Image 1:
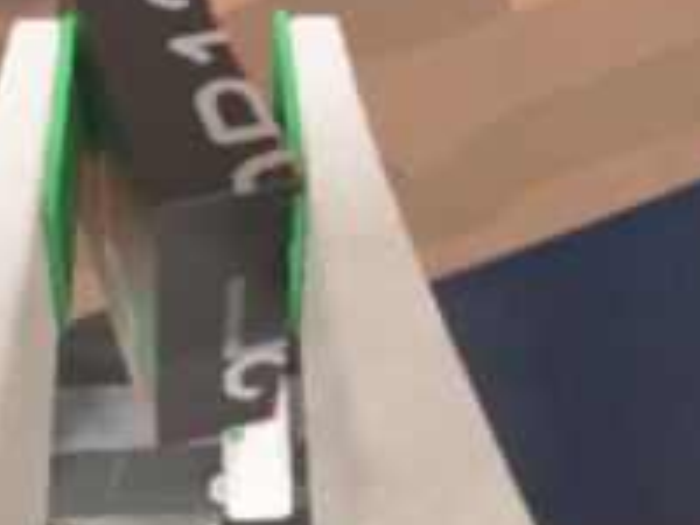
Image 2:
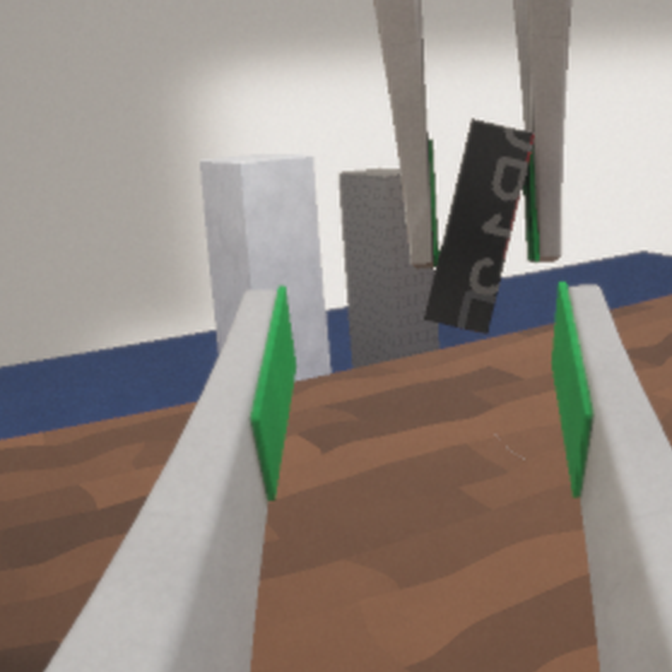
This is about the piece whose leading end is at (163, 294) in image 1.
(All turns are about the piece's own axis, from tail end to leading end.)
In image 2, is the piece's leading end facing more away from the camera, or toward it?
Toward
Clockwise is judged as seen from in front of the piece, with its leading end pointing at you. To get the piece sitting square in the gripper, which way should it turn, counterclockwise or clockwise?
Counterclockwise
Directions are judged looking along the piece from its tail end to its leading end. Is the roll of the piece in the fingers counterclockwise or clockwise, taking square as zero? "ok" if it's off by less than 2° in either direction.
Counterclockwise
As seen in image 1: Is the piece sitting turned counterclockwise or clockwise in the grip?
Counterclockwise
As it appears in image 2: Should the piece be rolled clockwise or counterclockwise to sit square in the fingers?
Counterclockwise
